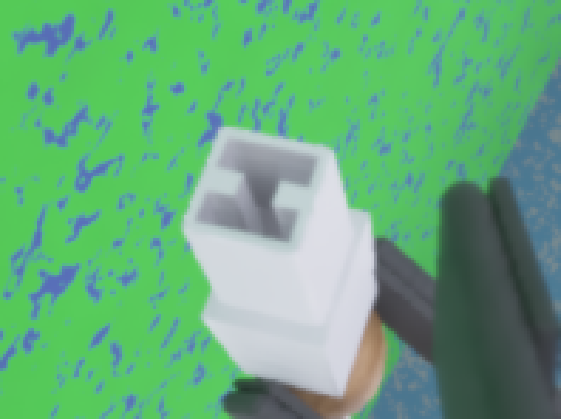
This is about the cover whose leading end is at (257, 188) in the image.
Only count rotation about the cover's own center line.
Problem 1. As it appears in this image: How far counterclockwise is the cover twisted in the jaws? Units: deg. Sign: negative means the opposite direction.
18.1
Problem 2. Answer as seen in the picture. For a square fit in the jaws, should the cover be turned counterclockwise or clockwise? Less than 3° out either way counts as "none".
clockwise
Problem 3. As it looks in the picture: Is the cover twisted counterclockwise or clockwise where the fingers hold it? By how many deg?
counterclockwise, 18.1°
